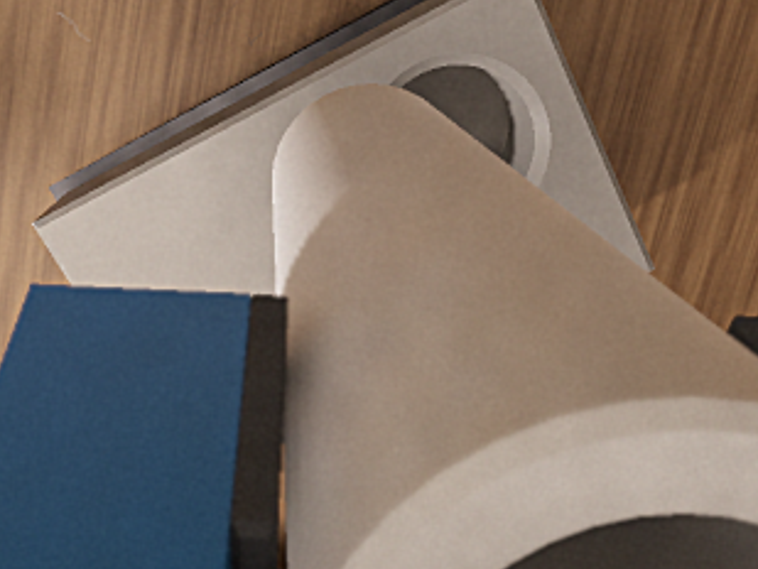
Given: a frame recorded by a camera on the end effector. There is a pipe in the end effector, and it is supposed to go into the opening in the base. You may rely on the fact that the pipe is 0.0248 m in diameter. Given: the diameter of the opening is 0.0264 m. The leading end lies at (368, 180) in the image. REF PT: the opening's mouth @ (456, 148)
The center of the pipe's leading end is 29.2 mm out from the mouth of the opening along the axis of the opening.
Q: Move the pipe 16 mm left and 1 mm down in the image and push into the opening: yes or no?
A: No. That move goes the wrong way. Tilt the pipe's back end 3° left, pivoting on its leading end. Move the pipe 16 mm right and 1 mm down in the image. Then slide it straight in.
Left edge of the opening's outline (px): (374, 148)
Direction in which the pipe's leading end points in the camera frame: [-0.03, -0.30, 0.95]
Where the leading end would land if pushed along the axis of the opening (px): (355, 140)
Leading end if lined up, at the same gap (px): (494, 191)
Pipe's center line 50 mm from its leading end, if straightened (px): (416, 332)
